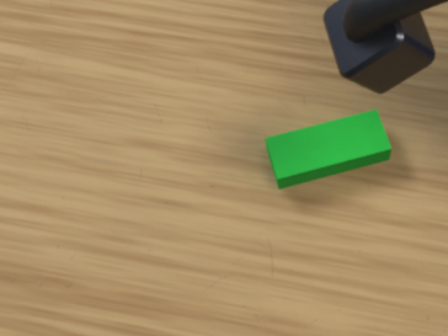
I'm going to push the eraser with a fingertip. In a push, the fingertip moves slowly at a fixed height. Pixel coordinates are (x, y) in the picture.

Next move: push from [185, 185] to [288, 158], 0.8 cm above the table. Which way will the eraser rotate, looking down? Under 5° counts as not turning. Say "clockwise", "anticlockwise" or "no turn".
no turn

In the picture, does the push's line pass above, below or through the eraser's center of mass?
Through it

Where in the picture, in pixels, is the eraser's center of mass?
[327, 149]

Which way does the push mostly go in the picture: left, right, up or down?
right
